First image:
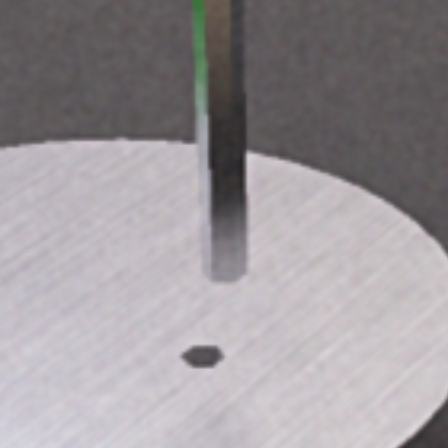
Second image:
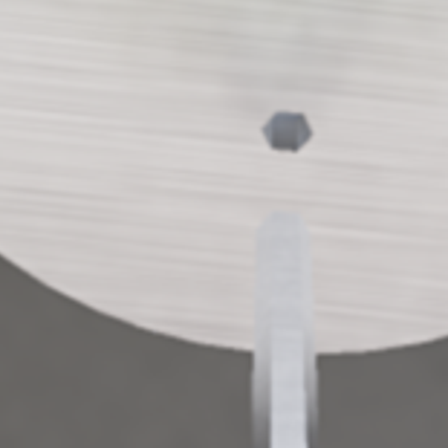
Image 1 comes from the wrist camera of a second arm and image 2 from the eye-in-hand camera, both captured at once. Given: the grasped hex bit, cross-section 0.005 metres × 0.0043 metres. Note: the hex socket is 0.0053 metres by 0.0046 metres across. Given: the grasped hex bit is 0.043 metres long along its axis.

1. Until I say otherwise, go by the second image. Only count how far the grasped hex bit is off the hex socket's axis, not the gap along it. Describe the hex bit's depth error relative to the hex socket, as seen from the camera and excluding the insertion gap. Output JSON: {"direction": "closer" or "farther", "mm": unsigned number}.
{"direction": "farther", "mm": 3.2}

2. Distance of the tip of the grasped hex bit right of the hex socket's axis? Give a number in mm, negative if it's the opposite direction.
-0.5

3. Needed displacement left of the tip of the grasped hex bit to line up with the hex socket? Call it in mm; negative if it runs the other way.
-0.5
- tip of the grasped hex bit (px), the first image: (224, 274)
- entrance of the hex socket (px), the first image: (203, 356)
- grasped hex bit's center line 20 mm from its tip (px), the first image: (220, 100)
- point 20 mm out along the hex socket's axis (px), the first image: (197, 194)
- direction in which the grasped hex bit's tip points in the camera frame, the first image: [0.04, 0.82, 0.57]
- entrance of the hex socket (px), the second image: (287, 132)
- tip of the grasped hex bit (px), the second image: (283, 229)
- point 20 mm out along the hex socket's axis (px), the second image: (289, 258)
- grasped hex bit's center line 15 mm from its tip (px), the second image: (284, 338)
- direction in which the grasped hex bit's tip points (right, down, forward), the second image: [0.00, -0.40, 0.92]
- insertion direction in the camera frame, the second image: [0.00, -0.40, 0.92]
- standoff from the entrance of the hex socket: 11.4 mm
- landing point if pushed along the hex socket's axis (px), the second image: (282, 160)
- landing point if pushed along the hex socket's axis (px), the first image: (227, 365)
